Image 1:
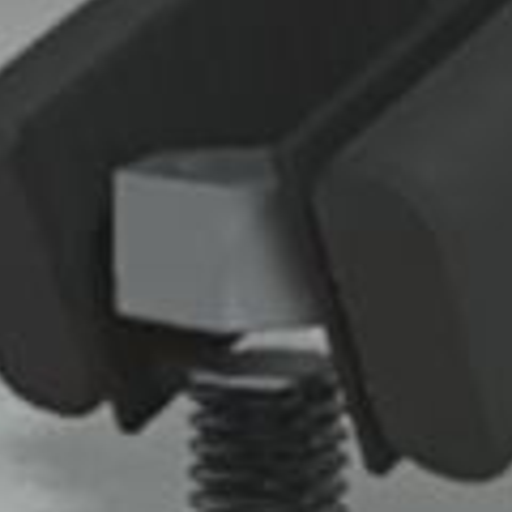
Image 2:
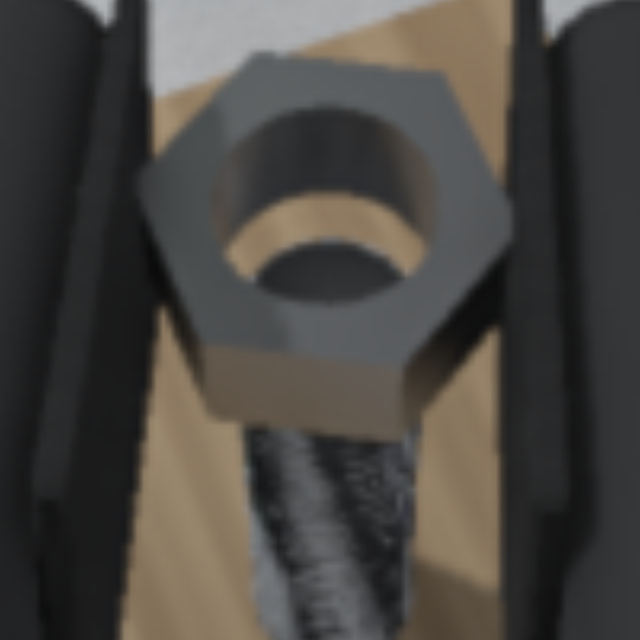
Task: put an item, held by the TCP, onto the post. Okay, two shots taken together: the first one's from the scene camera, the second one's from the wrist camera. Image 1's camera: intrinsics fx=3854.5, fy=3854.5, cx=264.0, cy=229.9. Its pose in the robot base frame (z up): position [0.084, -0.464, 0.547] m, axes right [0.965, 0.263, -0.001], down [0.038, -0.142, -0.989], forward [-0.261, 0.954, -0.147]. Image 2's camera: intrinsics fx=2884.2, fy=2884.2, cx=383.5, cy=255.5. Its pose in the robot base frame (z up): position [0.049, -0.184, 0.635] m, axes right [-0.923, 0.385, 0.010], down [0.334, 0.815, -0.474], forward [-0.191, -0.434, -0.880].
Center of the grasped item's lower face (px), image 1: [268, 307]
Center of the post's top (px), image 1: [267, 361]
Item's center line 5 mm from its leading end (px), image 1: [268, 224]
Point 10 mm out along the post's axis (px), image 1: [267, 194]
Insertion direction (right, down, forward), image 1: [0.00, 0.99, 0.15]
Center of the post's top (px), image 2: [329, 318]
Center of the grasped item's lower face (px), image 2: [327, 288]
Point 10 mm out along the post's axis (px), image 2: [327, 222]
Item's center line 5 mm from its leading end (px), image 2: [326, 239]
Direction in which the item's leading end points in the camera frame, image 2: [-0.01, 0.48, 0.88]
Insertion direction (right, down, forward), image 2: [-0.01, 0.47, 0.88]
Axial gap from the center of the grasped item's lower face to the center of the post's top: 3.2 mm
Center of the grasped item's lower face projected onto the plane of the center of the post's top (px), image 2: [327, 318]
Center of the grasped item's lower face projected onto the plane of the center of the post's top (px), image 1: [268, 361]
